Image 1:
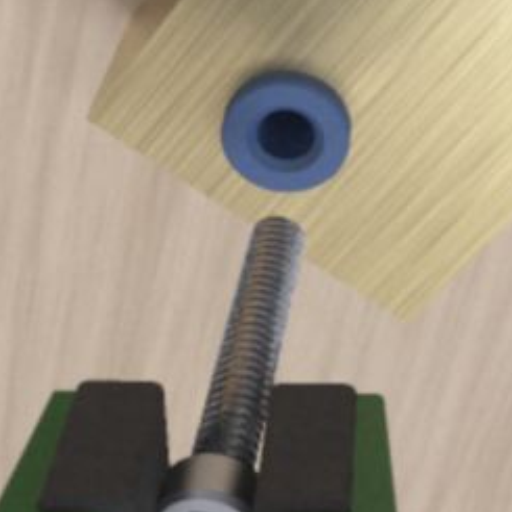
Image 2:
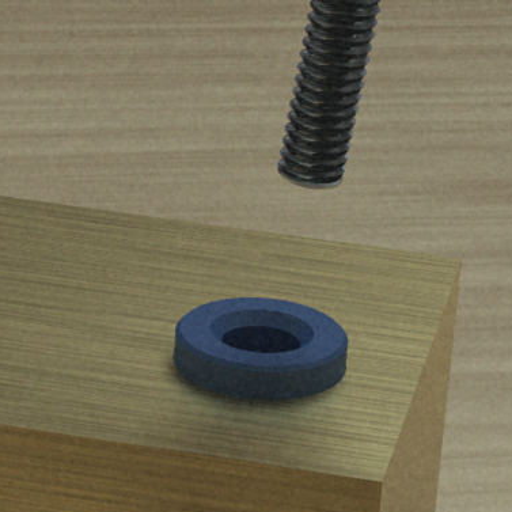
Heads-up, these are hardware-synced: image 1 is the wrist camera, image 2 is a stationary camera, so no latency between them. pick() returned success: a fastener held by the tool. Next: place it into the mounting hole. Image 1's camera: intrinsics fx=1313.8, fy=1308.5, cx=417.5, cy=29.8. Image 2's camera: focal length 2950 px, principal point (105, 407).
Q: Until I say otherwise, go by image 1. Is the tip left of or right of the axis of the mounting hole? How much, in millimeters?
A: right, 1.0 mm
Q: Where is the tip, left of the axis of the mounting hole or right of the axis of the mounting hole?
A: right
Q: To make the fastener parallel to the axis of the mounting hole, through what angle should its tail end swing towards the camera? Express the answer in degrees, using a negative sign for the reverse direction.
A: 6
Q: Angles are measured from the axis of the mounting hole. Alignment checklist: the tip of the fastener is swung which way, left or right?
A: right
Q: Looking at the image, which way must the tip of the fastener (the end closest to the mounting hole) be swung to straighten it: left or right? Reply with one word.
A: left
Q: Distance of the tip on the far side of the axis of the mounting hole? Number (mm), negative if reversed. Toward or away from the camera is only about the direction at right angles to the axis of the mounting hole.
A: 3.6
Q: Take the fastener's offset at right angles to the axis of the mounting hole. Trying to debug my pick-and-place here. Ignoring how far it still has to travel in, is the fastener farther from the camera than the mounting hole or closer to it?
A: Farther
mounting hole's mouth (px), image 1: (285, 139)
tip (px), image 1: (278, 234)
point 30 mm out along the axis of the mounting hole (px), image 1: (258, 298)
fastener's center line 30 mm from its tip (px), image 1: (225, 452)
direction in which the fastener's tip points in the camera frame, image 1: [0.07, -0.52, 0.85]
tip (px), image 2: (309, 176)
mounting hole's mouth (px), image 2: (261, 330)
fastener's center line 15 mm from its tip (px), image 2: (343, 14)
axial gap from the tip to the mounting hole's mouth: 14.0 mm
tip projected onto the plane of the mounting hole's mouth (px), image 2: (297, 323)
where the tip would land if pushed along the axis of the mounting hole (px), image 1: (289, 166)
